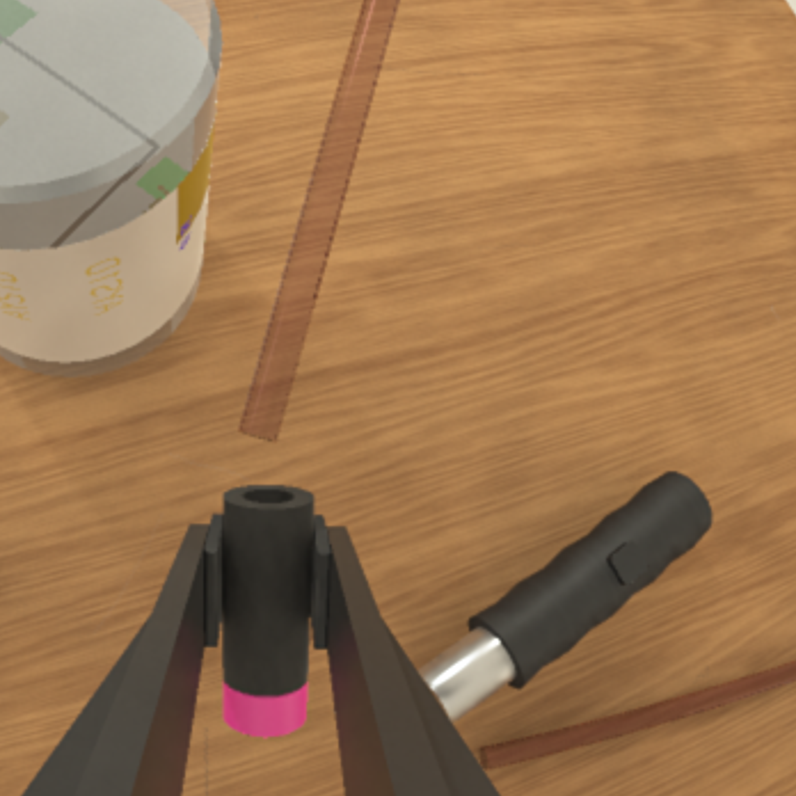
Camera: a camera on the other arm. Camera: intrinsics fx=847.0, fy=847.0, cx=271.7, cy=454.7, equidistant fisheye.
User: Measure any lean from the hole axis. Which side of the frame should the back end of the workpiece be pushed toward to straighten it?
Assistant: Left

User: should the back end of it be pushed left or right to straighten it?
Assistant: left

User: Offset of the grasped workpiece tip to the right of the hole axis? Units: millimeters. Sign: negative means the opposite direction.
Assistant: -1.9

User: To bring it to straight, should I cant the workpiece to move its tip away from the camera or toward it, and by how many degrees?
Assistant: Tip away from the camera, 16°

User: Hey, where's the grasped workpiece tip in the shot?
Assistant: (257, 436)

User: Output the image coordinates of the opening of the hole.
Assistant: (268, 496)

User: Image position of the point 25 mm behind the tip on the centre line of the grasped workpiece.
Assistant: (301, 280)

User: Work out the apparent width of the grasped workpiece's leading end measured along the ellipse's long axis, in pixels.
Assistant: 40

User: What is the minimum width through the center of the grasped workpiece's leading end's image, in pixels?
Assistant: 3

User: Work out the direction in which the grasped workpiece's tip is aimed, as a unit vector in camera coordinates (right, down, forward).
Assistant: [-0.27, 0.96, -0.06]

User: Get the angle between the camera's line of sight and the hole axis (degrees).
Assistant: 75

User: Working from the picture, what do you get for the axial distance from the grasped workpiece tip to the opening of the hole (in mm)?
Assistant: 9.4

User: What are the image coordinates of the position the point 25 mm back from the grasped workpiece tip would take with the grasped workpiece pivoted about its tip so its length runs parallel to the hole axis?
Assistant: (260, 269)

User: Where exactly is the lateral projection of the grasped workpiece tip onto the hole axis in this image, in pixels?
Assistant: (269, 435)

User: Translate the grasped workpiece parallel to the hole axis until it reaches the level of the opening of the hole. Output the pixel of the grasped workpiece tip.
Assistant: (256, 497)
